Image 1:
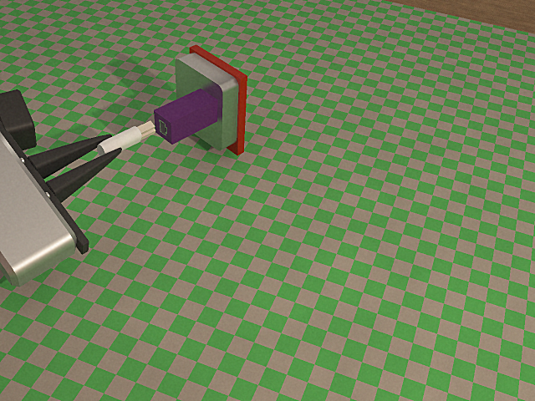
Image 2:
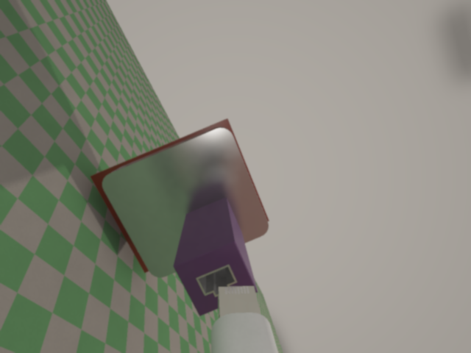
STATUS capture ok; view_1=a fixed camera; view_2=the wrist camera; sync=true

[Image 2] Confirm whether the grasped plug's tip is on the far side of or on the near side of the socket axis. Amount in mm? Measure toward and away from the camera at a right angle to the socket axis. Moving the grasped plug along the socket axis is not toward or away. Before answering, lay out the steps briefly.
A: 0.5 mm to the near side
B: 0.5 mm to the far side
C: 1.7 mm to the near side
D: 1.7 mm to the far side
Image 2: tip at [235, 294], socket at [216, 280]
Image 1: tip at [151, 127], socket at [162, 127]
Let g be the gap along the axis, d the offset away from image 2's camera, and s the offset to the right in image 2
s ≈ 6.2 mm
In image 2 it looks 4.9 mm out along the axis: 0.56 g + 0.83 d - 0.04 s = 4.9
In image 1 it looks 8.2 mm out along the axis: 0.88 g - 0.23 d - 0.41 s = 8.2
Solving: g = 11.8 mm, d = -1.7 mm
So: C
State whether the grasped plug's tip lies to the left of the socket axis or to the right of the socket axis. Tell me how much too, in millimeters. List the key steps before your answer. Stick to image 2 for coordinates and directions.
Tip at [235, 294], socket at [216, 280]
Gap along the axis ≈ 11.8 mm
Pushed straight in, it lands at [233, 274]
Its miss has a component of 16.8 px right
Scale that way ≈ 2.69 px/mm
Offset = 16.8 / 2.69 = 6.2 mm
So: 6.2 mm right
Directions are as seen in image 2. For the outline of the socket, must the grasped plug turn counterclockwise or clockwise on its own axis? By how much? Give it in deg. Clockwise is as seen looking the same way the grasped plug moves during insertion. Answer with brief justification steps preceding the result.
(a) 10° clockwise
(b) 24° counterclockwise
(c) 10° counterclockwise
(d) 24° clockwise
Across its tip, its midline runs from [218, 295] to [253, 294]
Matched to the socket, that would run from [219, 301] to [252, 288]
So it's rolled about 24° clockwise
So: b
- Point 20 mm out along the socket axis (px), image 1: [144, 136]
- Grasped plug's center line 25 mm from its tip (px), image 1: [127, 138]
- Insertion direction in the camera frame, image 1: [0.71, -0.45, 0.55]
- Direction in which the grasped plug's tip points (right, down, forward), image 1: [0.71, -0.45, 0.55]
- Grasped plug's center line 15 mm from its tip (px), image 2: [240, 330]
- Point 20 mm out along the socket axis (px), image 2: [218, 319]
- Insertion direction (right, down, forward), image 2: [-0.09, -0.22, 0.97]
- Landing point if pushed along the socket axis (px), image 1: [162, 121]
